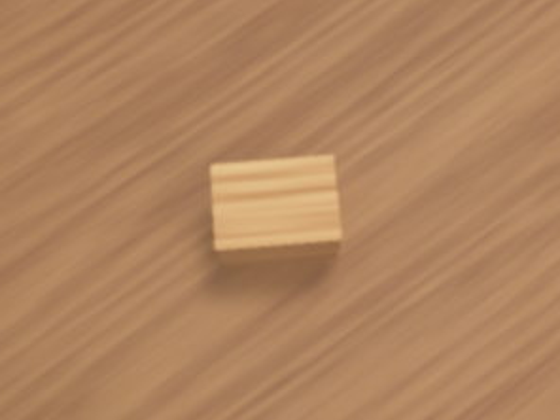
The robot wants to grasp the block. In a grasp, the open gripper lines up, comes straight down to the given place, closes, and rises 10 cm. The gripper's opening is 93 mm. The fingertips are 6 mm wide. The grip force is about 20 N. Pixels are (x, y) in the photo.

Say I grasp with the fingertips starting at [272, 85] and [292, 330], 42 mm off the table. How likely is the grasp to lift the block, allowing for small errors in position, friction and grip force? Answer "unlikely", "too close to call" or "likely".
unlikely
